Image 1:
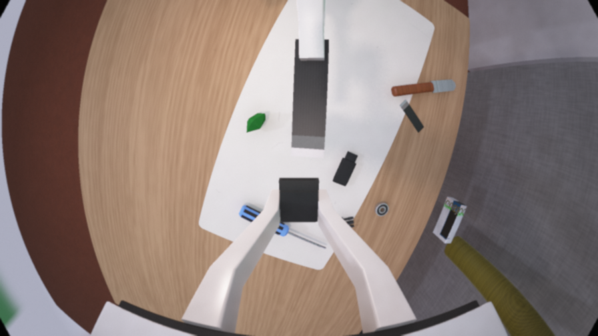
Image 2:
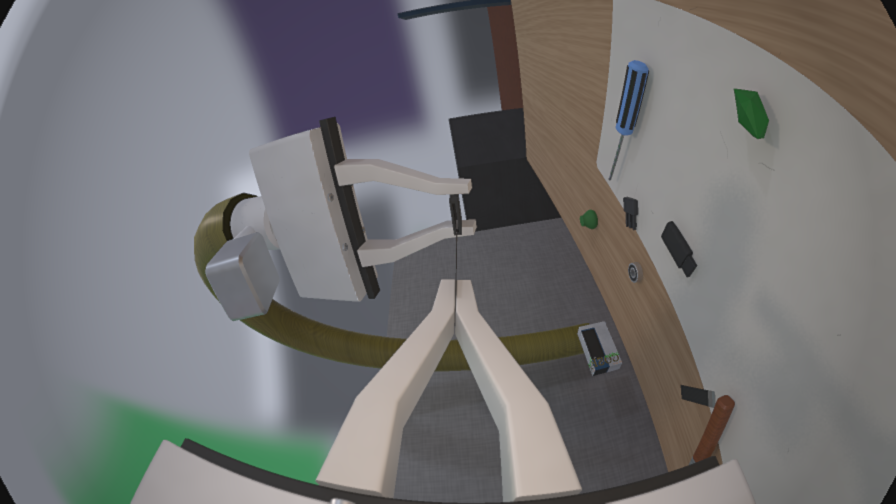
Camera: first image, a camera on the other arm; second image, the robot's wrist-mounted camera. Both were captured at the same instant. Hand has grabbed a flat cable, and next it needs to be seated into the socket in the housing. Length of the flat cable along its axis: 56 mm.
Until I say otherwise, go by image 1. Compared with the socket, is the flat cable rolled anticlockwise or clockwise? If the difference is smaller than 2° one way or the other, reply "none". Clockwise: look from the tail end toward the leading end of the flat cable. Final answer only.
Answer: clockwise
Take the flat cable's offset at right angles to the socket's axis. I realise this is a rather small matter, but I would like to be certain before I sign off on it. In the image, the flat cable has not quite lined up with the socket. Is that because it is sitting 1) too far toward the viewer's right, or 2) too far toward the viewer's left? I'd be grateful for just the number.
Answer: 1
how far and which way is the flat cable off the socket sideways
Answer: 4.0 mm right
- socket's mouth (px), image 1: (298, 179)
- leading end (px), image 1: (307, 156)
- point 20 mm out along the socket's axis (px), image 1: (298, 138)
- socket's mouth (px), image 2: (455, 218)
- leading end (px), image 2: (456, 234)
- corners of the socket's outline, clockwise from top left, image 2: (452, 203), (454, 203), (458, 232), (456, 232)
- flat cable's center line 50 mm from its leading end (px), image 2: (455, 298)
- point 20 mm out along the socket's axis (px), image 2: (455, 234)
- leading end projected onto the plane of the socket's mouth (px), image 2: (457, 225)
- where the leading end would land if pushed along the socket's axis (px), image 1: (307, 179)
